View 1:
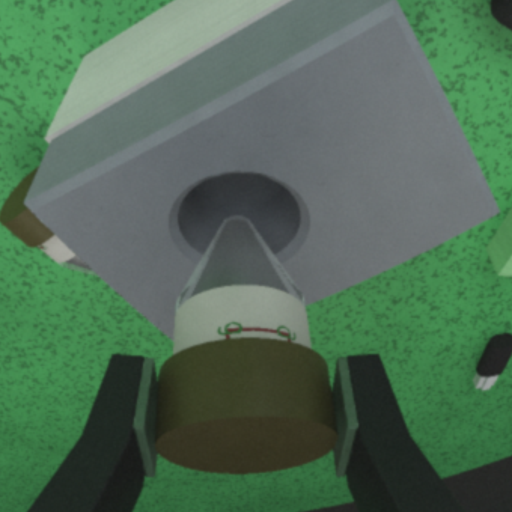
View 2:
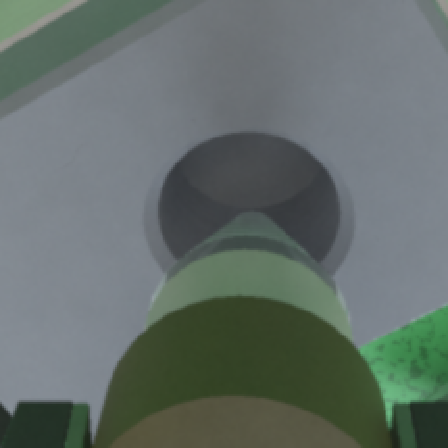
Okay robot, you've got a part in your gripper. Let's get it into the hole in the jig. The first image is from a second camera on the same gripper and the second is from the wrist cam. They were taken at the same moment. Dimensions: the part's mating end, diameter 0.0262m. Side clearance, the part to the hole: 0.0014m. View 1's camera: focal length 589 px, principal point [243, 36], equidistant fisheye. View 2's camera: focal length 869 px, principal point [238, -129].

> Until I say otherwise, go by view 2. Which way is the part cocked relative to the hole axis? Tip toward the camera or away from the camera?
away
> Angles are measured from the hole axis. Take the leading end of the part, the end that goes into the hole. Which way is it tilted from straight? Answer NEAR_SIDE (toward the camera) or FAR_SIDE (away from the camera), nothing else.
FAR_SIDE
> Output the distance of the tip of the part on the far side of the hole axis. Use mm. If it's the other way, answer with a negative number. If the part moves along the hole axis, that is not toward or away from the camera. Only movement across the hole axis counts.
1
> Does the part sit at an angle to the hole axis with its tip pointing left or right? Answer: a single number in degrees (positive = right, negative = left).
1
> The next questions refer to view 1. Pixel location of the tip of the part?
[236, 224]
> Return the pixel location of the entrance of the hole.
[239, 226]
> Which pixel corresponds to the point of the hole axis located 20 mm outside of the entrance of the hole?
[240, 291]
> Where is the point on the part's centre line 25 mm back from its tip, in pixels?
[240, 315]
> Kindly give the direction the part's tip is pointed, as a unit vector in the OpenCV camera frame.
[-0.04, -0.50, 0.86]
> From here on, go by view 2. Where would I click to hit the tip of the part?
[252, 230]
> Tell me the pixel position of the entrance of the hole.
[248, 221]
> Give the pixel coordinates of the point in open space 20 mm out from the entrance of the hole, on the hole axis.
[247, 317]
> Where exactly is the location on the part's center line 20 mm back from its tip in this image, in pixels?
[249, 313]
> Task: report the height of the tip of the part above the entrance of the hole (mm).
1
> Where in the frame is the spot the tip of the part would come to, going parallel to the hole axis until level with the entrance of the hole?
[252, 228]
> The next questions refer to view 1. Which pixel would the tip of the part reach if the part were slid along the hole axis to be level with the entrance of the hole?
[236, 223]
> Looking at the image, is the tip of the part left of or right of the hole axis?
left
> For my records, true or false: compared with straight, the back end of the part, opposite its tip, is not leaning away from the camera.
False
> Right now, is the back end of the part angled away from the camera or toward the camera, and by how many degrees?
Away from the camera, 6 degrees
